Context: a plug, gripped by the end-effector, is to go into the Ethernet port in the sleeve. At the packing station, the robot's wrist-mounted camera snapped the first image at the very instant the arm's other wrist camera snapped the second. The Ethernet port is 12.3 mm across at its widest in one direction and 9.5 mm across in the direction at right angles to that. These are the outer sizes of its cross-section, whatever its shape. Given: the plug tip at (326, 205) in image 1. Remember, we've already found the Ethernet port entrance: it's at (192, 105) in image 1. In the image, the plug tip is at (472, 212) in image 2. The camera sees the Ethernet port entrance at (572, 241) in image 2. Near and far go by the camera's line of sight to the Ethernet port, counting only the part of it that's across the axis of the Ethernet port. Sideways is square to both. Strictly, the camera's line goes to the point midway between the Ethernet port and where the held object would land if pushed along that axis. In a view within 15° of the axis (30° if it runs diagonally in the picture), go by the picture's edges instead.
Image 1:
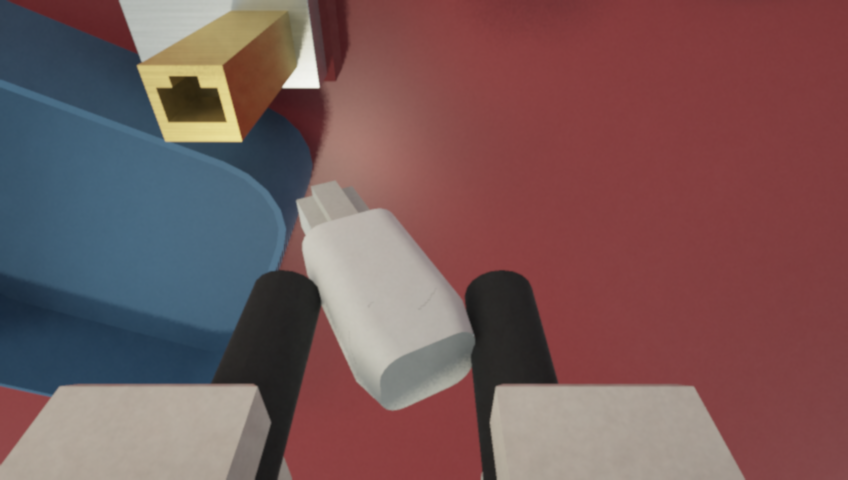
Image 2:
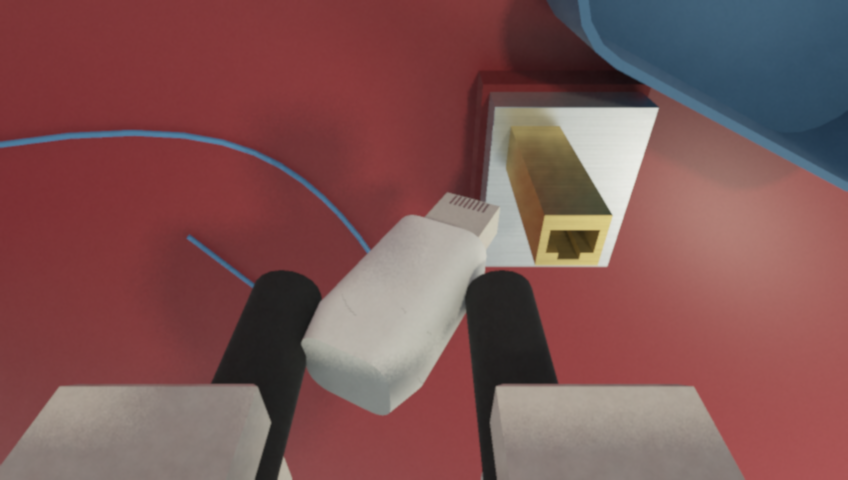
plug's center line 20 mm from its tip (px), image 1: (361, 262)
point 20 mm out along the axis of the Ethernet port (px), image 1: (143, 149)
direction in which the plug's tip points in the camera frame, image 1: [-0.46, -0.54, 0.71]
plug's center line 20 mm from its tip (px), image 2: (429, 268)
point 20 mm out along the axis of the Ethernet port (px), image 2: (596, 298)
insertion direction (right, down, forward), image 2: [0.00, -0.60, 0.80]
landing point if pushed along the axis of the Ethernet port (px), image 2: (468, 183)
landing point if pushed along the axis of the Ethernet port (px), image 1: (335, 177)
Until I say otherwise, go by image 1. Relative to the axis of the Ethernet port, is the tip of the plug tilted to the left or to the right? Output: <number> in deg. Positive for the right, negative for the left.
-21
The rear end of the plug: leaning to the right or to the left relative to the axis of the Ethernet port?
right
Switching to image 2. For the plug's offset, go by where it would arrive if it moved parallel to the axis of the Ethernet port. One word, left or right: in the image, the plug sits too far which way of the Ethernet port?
left
